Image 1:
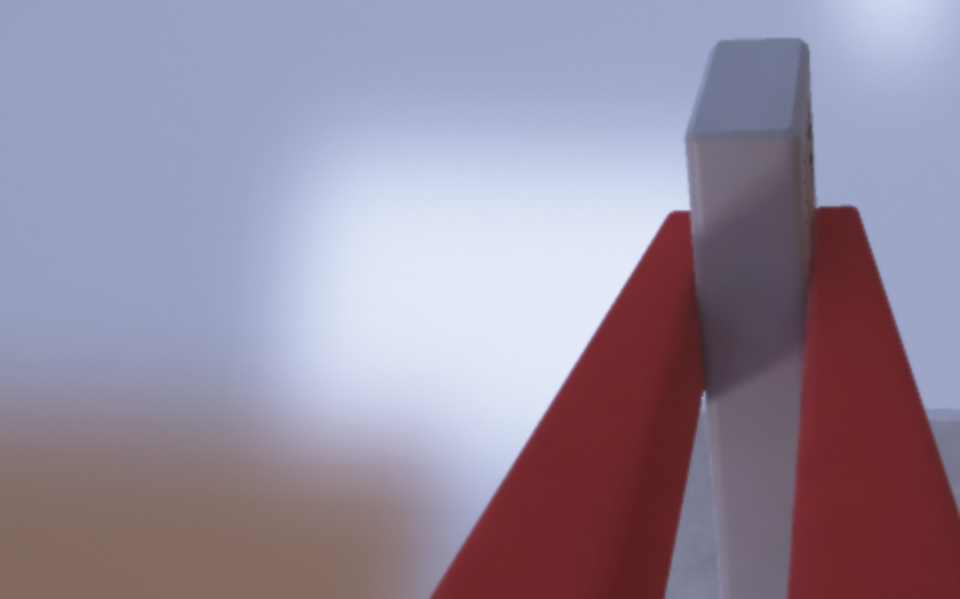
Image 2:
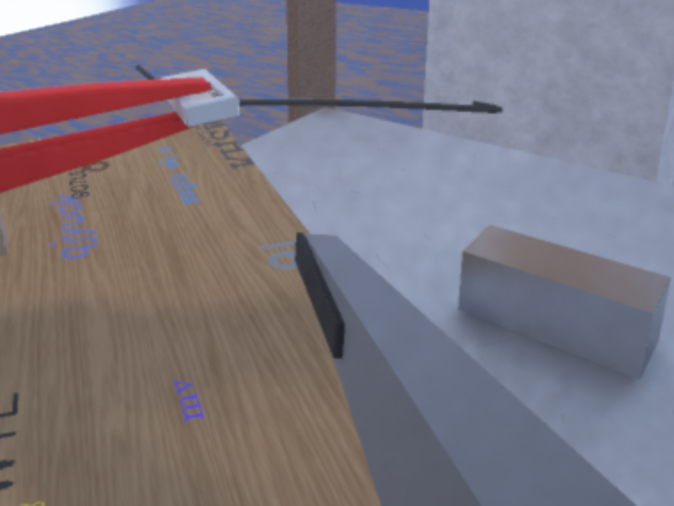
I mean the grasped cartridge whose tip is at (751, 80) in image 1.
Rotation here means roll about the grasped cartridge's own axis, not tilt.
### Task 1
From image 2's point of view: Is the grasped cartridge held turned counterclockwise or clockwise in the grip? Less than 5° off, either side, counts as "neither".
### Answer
neither
